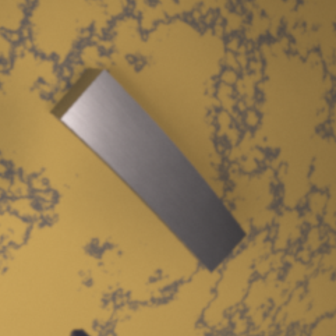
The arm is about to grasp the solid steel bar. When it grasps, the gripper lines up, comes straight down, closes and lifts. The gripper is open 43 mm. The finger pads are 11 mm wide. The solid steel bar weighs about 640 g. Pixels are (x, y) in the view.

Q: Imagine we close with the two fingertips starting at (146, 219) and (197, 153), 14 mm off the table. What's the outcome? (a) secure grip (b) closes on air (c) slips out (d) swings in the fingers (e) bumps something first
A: a
